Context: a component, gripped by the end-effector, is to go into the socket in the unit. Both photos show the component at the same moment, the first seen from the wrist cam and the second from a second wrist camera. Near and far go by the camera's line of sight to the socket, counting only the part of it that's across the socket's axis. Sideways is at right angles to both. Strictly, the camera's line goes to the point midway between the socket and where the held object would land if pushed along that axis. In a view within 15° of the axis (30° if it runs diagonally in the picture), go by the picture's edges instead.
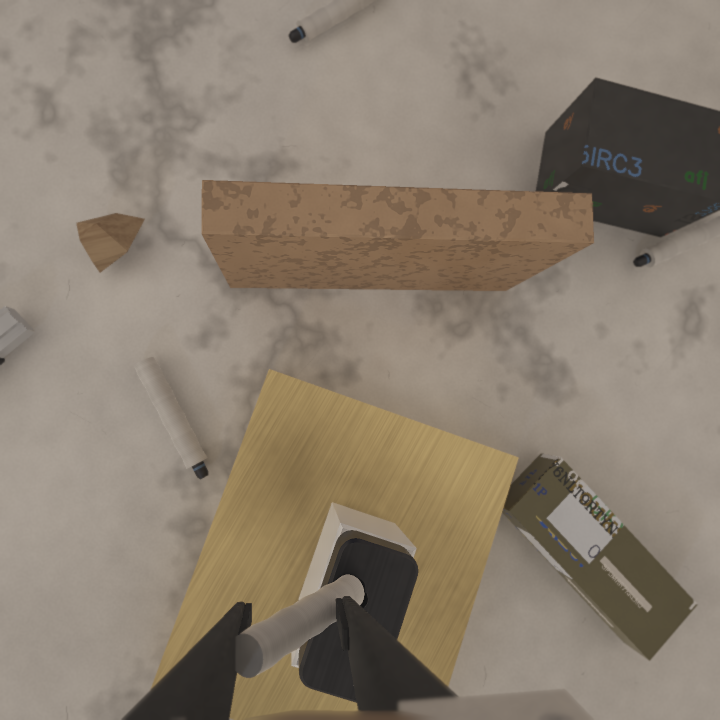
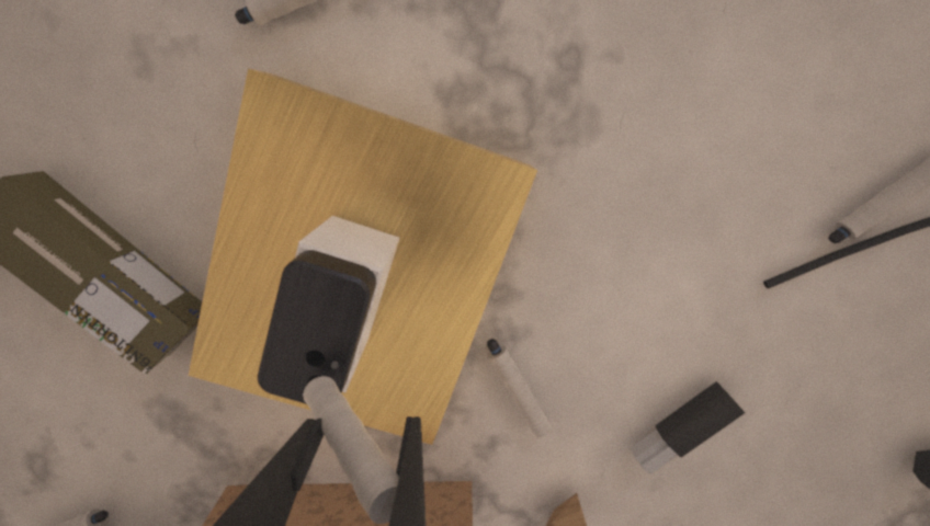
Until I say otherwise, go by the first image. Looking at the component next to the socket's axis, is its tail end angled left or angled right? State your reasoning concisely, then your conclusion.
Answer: Tip at x=359, y=585
30 mm back along its center line: x=300, y=622
If it were straight, that would be at x=375, y=630
The difference has a component of 70.0 px left
At about 4.72 px/mm, that's 70.0 / 4.72 = 14.8 mm
Its tail end leans asin(14.8 / 30) = 30° that way, so its tip points right
Final answer: left
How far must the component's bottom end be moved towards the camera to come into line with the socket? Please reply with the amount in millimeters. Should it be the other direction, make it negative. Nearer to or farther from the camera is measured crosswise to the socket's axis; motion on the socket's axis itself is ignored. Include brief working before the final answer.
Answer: The first image: tip at x=359, y=585, socket at x=358, y=599
The second image: tip at x=313, y=380, socket at x=314, y=359
Let g be the gap along the axis, d the offset away from the first image's camera, and s the offset to the right in the first image
s ≈ 1.5 mm
In the first image it looks -3.2 mm out along the axis: 0.34 g + 0.94 d - 0.01 s = -3.2
In the second image it looks 5.1 mm out along the axis: 0.54 g - 0.51 d + 0.67 s = 5.1
Solving: g = 3.3 mm, d = -4.6 mm
Final answer: -4.6
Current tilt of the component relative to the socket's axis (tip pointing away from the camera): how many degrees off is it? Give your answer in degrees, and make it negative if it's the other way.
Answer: 14
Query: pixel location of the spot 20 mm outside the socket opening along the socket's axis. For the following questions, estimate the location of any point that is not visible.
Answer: x=368, y=628
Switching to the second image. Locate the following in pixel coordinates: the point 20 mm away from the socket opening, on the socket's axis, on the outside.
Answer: x=289, y=401
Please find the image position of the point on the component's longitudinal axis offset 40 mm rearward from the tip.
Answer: x=370, y=474
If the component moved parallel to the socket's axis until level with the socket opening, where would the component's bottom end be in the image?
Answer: x=317, y=374
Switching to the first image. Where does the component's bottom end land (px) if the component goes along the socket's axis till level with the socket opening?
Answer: x=357, y=581
